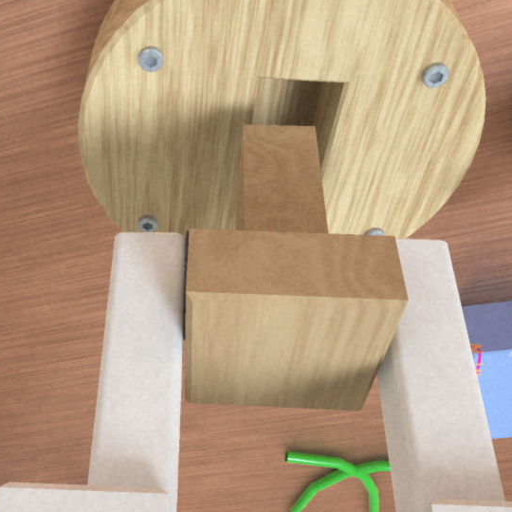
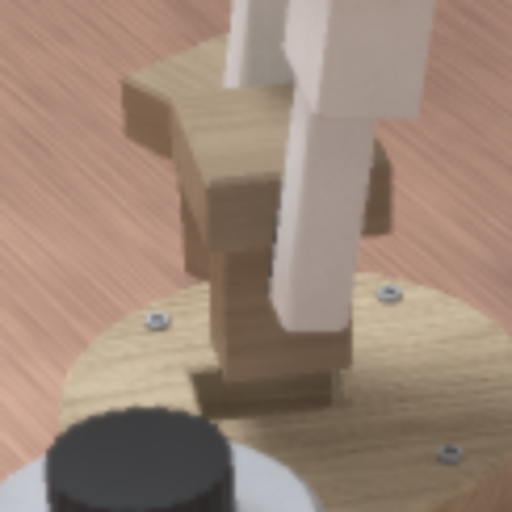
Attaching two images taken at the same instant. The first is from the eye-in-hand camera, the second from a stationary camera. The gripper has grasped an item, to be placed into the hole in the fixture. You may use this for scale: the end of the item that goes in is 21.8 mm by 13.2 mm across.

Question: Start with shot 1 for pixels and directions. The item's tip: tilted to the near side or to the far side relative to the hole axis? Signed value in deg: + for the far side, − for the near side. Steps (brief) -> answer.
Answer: If it were straight, the item would be seen about 39° from end-on
It's seen about 41° from end-on
Its tail end leans 41 - 39 = 2° to the far side, so its tip points to the near side
Answer: -2

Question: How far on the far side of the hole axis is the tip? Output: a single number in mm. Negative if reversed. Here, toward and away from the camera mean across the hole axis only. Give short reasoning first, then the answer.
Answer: Shot 1: tip at (272, 170), hole at (290, 136)
Shot 2: tip at (281, 354), hole at (267, 386)
Let g be the gap along the axis, d the offset away from shot 1's camera, and s the offset to the right in shot 1
s ≈ -4.3 mm
In shot 1 it looks 5.9 mm out along the axis: 0.6 g + 0.8 d + 0.02 s = 5.9
In shot 2 it looks 2.6 mm across the axis (right is positive): 0.92 d - 0.38 s = 2.6
Solving: g = 8.6 mm, d = 1.1 mm
Answer: 1.1

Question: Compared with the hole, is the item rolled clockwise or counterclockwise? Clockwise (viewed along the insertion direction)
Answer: Counterclockwise

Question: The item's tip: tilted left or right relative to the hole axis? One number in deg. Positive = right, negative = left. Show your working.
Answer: Tip at (272, 170)
30 mm back along its center line: (279, 288)
If it were straight, that would be at (284, 284)
The difference has a component of 5.4 px left
At about 6.03 px/mm, that's 5.4 / 6.03 = 0.9 mm
Its tail end leans asin(0.9 / 30) = 2° that way, so its tip points right
Answer: 2

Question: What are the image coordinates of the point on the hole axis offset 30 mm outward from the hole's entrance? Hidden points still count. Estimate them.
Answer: (304, 240)

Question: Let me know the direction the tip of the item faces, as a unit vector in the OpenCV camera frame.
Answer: [0.06, -0.77, 0.64]

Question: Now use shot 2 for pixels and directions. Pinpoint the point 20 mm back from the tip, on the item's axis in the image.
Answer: (280, 254)

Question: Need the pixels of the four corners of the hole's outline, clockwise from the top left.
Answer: (189, 370), (329, 353), (346, 402), (203, 420)

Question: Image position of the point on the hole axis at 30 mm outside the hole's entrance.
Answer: (259, 237)

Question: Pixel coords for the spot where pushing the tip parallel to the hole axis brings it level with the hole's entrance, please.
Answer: (283, 396)

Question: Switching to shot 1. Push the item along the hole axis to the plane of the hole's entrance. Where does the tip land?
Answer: (270, 143)
